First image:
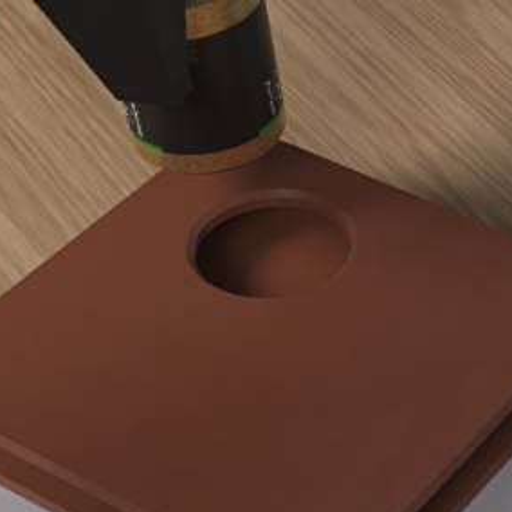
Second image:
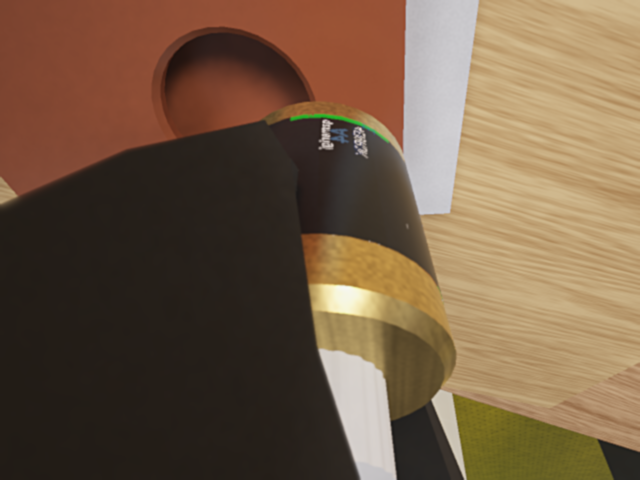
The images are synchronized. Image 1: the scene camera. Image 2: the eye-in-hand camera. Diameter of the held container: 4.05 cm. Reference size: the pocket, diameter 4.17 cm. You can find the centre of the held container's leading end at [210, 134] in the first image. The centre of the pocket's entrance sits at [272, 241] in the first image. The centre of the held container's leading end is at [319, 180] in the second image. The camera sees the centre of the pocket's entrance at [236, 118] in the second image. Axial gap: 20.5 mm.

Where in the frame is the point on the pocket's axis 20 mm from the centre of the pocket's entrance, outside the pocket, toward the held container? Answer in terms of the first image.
[263, 180]
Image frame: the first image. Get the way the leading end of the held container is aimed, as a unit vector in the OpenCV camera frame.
[0.06, 0.70, 0.71]
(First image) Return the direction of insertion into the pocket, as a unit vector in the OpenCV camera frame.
[0.00, 0.68, 0.74]
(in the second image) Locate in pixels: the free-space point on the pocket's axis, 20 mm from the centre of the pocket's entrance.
[215, 159]
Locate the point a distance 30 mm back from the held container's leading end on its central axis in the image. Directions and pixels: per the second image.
[316, 277]
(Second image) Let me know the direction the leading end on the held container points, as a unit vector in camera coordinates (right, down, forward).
[0.01, -0.70, 0.72]
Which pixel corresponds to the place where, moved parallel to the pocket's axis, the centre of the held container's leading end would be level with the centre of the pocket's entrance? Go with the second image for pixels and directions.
[325, 136]
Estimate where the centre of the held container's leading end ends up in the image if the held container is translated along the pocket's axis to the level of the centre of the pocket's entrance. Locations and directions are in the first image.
[220, 196]
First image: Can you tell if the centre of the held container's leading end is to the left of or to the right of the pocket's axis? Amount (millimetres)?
left, 11.7 mm
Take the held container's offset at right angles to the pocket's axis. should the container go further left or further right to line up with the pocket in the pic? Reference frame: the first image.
further right
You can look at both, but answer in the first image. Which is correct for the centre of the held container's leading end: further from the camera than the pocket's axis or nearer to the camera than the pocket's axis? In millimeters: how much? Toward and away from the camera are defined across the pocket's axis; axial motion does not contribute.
further, 21.8 mm
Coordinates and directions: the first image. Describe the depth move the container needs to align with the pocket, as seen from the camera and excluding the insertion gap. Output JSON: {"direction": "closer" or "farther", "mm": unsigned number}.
{"direction": "closer", "mm": 21.8}
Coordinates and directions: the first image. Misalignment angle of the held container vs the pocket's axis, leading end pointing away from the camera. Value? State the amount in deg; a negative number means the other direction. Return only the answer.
-2.4
